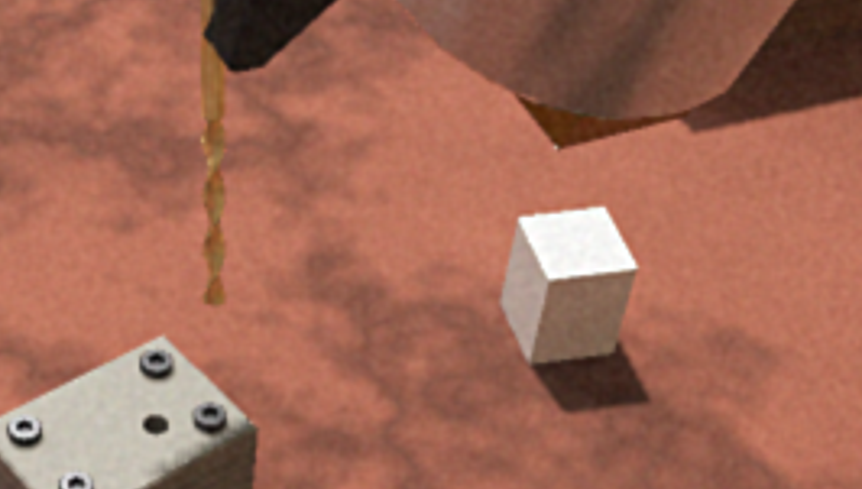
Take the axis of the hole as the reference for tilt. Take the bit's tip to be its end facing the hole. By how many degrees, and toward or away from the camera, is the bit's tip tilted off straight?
15.4 degrees, toward the camera.
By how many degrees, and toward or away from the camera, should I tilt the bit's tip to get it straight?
15.4 degrees, away from the camera.
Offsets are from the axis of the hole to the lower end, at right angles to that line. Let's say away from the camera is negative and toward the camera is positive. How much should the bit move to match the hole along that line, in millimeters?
+4.2 mm
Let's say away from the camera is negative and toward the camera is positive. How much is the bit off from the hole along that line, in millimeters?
-4.2 mm
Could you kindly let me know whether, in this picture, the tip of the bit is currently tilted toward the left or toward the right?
The tip is tilted toward the right.
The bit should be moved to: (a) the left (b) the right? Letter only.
a
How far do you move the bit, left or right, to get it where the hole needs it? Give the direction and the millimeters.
7.8 mm left
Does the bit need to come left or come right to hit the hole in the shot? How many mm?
Left, 7.8 mm
